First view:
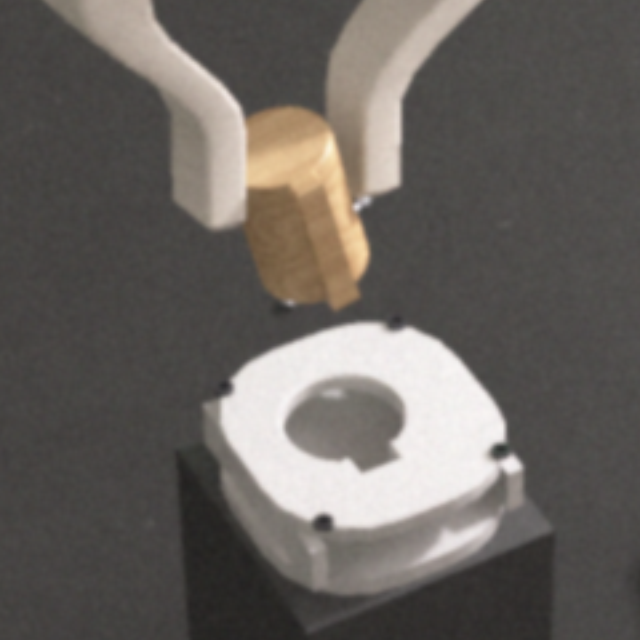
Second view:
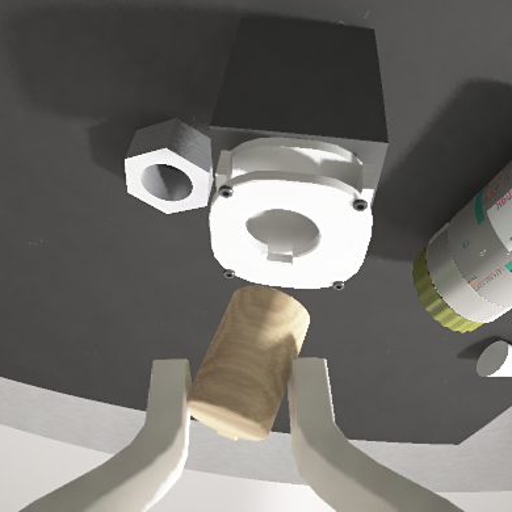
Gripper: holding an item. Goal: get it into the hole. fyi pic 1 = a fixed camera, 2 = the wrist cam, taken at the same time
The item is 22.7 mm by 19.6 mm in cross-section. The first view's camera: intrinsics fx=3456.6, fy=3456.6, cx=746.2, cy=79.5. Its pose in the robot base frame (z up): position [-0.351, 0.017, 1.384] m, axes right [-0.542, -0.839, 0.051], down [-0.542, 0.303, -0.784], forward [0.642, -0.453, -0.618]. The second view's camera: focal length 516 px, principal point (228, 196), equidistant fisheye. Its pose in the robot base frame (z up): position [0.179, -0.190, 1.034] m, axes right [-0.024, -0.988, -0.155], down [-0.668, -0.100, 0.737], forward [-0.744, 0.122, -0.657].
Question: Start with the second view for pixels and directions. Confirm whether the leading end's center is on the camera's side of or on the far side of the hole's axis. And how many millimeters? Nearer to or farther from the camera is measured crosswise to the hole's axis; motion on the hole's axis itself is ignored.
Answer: Camera's side, 9 mm
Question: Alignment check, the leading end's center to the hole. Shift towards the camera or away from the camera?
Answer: Away
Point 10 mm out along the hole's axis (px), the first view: (341, 376)
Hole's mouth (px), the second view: (281, 235)
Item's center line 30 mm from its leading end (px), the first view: (276, 147)
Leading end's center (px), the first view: (314, 263)
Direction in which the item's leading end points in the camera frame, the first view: [0.13, 0.70, 0.70]
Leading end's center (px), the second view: (271, 309)
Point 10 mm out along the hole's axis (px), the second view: (277, 263)
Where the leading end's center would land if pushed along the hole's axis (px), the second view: (282, 214)
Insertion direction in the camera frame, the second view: [0.16, -0.74, 0.66]
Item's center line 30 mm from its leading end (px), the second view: (225, 420)
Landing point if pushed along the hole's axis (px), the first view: (318, 385)
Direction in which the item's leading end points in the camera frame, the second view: [0.37, -0.70, 0.62]
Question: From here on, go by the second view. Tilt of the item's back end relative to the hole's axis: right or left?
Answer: Left
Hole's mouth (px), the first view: (342, 416)
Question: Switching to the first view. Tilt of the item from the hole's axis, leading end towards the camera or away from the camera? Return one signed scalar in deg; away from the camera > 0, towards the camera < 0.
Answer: 6
